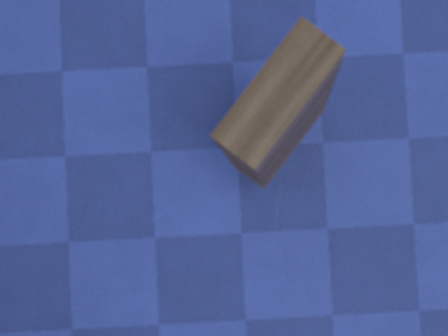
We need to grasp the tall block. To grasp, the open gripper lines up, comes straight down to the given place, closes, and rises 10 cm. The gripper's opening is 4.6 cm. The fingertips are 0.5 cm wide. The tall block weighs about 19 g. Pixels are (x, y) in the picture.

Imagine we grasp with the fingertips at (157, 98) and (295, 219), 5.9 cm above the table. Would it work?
Yes
